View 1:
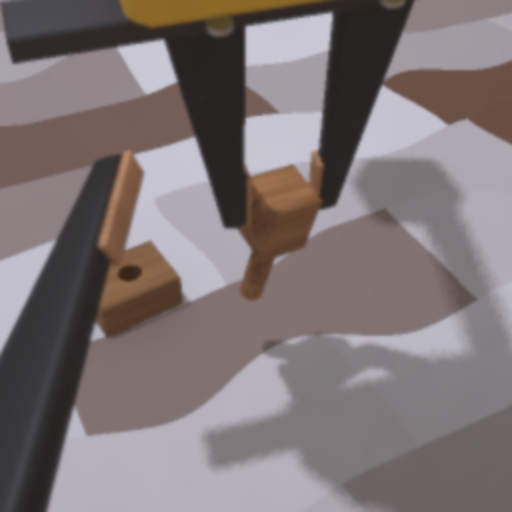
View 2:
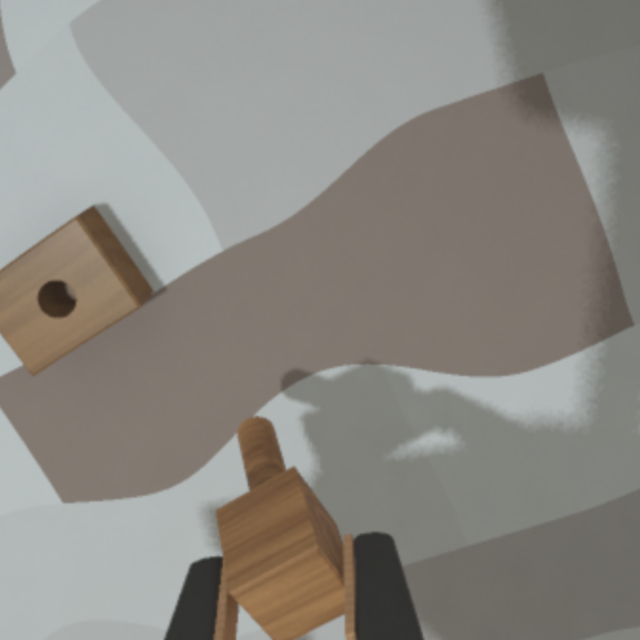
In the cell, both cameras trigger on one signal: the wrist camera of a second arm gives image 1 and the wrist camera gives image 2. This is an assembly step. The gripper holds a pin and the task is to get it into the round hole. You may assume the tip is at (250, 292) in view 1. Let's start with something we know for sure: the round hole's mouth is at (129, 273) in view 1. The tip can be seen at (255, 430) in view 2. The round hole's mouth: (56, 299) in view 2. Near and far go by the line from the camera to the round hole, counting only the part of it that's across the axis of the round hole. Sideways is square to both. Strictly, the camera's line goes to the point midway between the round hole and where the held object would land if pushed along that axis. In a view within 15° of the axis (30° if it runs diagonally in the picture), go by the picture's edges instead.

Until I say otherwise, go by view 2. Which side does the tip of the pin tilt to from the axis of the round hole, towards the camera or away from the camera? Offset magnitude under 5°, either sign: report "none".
none

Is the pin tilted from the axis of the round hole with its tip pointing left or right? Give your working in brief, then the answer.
Tip at (255, 430)
30 mm back along its center line: (281, 532)
If it were straight, that would be at (240, 509)
The difference has a component of 48.1 px right
At about 6.36 px/mm, that's 48.1 / 6.36 = 7.6 mm
Its tail end leans asin(7.6 / 30) = 15° that way, so its tip points left
Answer: Left
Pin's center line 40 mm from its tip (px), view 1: (280, 202)
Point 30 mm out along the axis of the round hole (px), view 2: (4, 349)
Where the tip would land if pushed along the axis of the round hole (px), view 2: (260, 405)
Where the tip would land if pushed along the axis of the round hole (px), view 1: (251, 320)

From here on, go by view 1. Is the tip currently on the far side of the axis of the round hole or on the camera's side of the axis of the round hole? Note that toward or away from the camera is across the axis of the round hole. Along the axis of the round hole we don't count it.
Camera's side

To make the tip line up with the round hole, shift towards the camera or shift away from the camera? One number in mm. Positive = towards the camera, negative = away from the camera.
-26.2
